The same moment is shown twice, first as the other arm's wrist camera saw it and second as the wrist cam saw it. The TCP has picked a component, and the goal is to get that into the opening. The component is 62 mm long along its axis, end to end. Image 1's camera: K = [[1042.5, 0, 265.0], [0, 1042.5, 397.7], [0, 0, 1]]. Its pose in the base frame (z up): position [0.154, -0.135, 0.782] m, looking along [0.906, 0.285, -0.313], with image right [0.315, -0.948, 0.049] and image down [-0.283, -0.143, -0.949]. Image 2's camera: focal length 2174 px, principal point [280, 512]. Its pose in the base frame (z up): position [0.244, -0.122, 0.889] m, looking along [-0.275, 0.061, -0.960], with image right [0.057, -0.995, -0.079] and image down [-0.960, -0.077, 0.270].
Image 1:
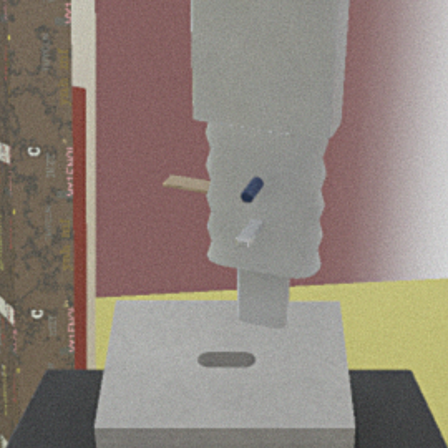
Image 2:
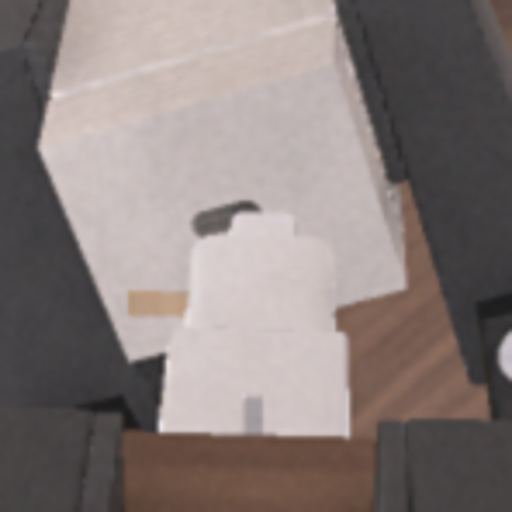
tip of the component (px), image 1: [262, 320]
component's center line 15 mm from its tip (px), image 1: [266, 126]
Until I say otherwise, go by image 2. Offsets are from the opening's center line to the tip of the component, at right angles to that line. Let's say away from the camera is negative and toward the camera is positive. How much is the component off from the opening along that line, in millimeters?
+2 mm
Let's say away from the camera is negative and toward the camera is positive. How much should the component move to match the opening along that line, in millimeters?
-2 mm
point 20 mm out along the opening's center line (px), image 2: [215, 407]
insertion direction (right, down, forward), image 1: [-0.01, 0.77, 0.64]
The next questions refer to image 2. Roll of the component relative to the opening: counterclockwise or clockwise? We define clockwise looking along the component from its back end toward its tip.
clockwise
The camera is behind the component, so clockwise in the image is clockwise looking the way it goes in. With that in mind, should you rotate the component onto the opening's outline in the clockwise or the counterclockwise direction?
Rotate it in the counterclockwise direction.
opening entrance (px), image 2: [226, 219]
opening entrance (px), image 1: [226, 359]
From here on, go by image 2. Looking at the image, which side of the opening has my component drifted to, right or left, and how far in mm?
Right, 2 mm
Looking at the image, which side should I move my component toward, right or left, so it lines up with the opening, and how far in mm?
Left, 2 mm
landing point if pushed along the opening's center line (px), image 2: [265, 197]
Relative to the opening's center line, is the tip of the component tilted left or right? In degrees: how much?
0°
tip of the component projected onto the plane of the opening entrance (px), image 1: [262, 353]
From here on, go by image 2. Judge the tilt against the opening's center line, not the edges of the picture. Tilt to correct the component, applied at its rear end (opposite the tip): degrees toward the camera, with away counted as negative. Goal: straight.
-2°
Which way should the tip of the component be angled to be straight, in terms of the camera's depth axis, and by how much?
Toward the camera, 2°
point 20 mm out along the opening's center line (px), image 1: [223, 106]
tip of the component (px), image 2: [264, 223]
